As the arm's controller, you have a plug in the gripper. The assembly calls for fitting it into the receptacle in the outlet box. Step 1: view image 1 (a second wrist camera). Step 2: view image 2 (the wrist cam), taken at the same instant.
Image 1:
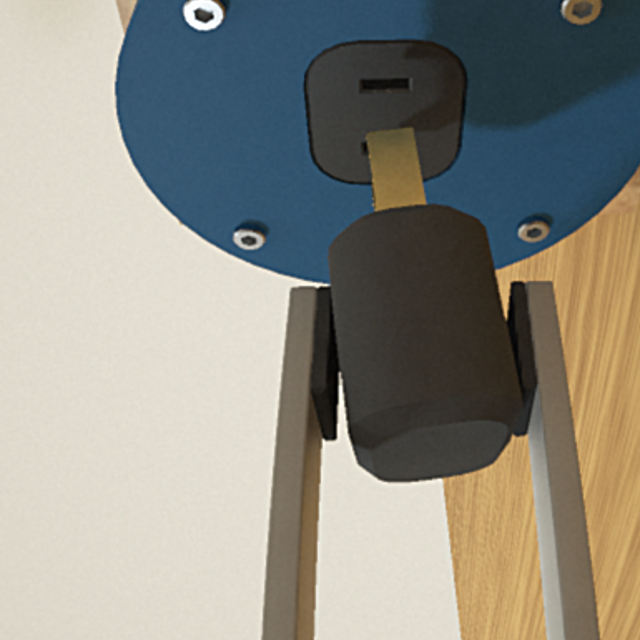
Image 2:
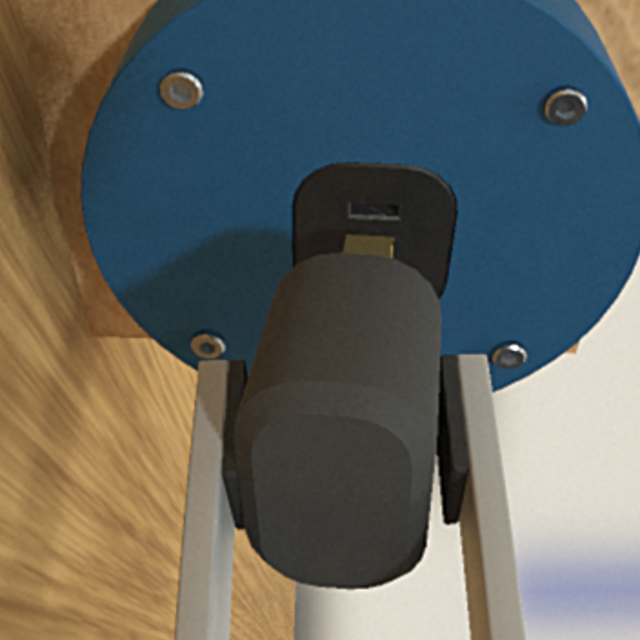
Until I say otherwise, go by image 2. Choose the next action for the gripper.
Tilt the plug's rear end 5.0 deg right and 8.9 deg away from the camera, pivoting on its tip. Turn it 2.5 deg clockwise, as seen from its rear end. Move the plug 0.0006 m away from the camera. Then guide it straight in.
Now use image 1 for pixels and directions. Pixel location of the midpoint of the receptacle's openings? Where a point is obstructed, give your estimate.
(385, 118)
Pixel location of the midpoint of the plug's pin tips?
(390, 158)
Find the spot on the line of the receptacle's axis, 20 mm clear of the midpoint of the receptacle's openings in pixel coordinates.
(389, 220)
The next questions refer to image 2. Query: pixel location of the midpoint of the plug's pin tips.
(369, 278)
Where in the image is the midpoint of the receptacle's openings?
(372, 245)
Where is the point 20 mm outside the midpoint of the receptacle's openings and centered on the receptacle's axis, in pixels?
(372, 343)
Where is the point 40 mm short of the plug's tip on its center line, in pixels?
(335, 486)
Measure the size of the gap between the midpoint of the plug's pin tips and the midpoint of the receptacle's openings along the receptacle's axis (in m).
0.0079 m
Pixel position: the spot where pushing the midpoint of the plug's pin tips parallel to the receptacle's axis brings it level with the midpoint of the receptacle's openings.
(369, 242)
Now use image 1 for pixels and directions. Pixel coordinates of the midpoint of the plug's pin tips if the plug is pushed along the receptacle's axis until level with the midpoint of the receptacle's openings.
(389, 120)
